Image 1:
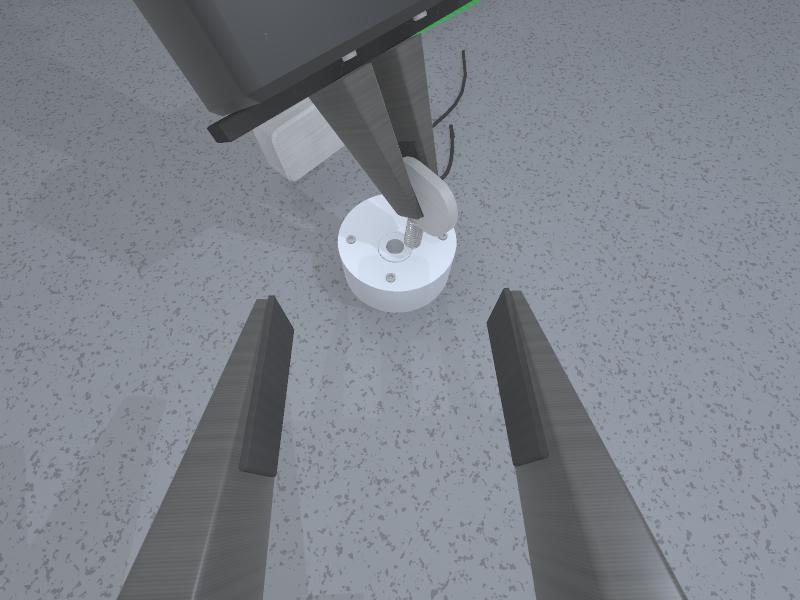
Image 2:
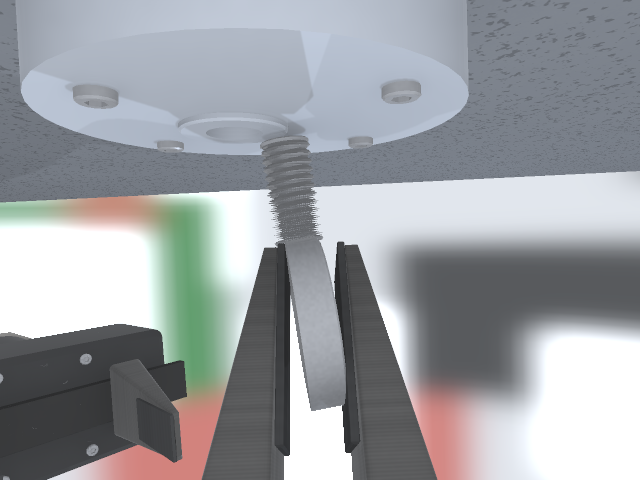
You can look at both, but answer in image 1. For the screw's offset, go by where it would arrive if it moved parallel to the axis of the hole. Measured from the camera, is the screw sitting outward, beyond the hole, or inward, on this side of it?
Outward

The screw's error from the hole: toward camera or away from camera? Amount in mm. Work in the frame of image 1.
Away from camera, 3.1 mm.

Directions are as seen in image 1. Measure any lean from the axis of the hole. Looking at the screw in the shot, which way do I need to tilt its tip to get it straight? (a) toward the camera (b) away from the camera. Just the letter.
b

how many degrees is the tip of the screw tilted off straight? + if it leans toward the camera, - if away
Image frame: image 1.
+5°

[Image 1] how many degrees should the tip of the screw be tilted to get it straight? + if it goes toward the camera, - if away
-5°

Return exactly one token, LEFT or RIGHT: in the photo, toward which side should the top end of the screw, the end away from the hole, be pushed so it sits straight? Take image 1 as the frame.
LEFT

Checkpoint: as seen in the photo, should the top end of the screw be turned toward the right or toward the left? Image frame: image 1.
left

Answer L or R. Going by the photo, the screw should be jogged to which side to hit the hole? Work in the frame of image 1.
L

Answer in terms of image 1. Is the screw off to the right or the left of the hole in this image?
The right

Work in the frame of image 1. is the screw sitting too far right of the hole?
yes
